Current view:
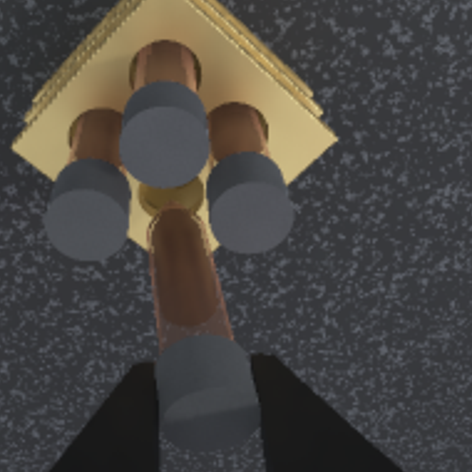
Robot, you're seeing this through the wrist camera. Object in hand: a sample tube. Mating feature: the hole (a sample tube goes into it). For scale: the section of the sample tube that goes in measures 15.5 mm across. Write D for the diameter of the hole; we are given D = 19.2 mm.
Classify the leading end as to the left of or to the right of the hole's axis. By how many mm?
0.0 mm
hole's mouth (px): (171, 194)
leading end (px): (171, 206)
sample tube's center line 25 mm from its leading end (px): (180, 258)
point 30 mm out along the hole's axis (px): (172, 255)
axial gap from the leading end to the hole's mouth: 6.4 mm
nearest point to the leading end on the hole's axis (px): (171, 206)
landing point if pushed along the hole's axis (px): (171, 194)
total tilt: 5°
